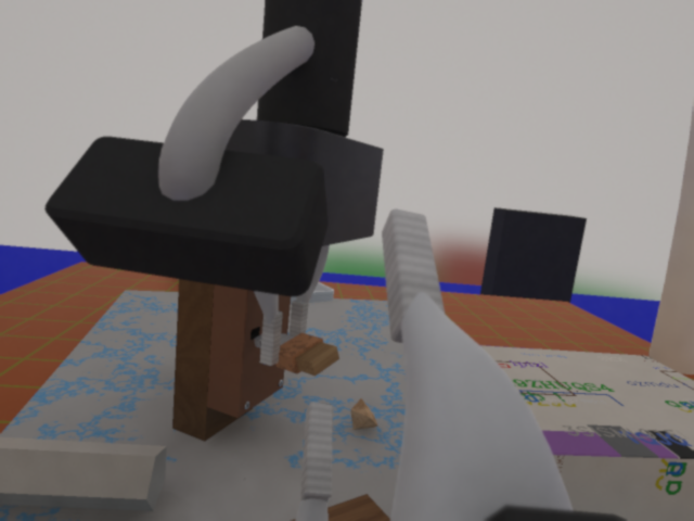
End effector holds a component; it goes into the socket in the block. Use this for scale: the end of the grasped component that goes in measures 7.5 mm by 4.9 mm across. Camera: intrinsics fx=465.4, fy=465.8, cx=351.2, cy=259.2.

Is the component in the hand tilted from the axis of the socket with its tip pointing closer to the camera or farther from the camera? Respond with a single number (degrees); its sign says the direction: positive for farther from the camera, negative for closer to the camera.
21
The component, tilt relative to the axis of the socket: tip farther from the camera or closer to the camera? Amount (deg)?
21 degrees farther
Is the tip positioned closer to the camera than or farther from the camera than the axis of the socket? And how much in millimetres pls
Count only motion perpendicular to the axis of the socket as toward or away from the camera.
2 mm farther
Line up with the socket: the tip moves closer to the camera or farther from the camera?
Closer
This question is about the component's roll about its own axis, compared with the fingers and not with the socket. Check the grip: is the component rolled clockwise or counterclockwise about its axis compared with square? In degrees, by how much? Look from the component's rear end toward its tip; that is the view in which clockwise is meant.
Hard to tell from this view: somewhere between 10 degrees clockwise and 25 degrees counterclockwise. I'd look again from closer, or from another side.
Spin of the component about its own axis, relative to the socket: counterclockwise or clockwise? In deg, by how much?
Unclear from this view: somewhere between 4 degrees clockwise and 31 degrees counterclockwise. A closer look or another angle would help.
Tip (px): (259, 339)
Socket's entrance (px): (255, 333)
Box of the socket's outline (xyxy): [250, 326, 260, 340]
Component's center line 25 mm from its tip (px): (288, 349)
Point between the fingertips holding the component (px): (283, 354)
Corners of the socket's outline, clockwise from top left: (251, 330), (260, 326), (259, 336), (250, 340)
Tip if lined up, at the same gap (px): (259, 334)
